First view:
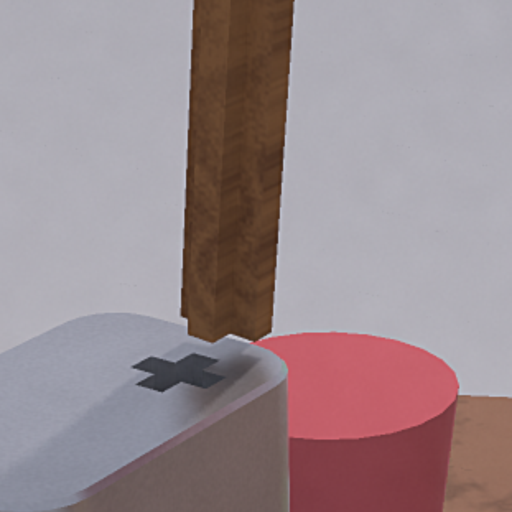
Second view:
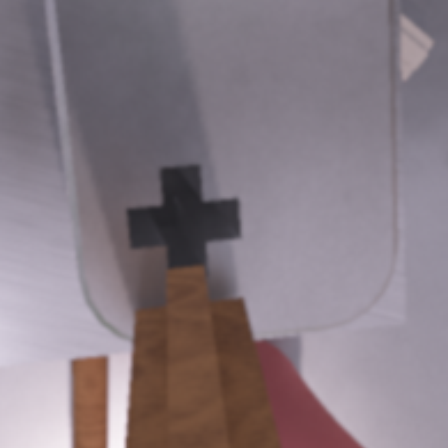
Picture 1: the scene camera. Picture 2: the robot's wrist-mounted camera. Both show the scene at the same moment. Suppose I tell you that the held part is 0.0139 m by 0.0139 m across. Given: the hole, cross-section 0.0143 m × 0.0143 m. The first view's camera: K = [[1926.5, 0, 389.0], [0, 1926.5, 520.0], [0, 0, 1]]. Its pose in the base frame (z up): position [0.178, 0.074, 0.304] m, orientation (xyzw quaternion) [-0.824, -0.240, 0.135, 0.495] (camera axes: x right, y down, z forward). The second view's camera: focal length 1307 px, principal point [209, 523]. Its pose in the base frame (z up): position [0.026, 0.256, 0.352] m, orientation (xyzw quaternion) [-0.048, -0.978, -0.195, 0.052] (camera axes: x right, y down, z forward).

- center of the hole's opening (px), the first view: [178, 372]
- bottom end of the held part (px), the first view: [225, 324]
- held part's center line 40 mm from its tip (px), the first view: [239, 72]
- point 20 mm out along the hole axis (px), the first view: [172, 246]
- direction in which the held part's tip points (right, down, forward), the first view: [-0.09, 0.86, 0.51]
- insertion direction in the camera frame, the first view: [-0.01, 0.88, 0.47]
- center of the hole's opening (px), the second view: [184, 223]
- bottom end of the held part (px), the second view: [191, 321]
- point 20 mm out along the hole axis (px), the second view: [202, 253]
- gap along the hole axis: 3.9 mm
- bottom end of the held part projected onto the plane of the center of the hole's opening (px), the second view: [188, 314]
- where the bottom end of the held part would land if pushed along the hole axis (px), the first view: [226, 347]
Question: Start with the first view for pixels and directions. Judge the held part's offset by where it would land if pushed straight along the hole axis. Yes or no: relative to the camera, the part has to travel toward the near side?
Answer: Yes
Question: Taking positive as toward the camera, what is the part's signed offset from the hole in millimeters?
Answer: -9.0 mm
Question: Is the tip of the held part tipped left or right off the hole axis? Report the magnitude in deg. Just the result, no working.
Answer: left, 4.2 degrees
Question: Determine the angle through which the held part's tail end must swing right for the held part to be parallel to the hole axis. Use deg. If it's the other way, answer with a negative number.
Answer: -4.2
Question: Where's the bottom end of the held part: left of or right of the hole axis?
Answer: right
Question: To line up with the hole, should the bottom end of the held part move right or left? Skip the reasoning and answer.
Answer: left
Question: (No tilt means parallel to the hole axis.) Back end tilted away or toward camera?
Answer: toward
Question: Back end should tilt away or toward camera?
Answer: away
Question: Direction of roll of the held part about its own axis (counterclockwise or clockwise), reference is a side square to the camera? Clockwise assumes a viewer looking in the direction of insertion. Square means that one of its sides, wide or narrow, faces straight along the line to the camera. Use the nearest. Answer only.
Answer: clockwise
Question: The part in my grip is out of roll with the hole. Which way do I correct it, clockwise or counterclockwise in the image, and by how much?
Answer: Clockwise, by 2.0°.
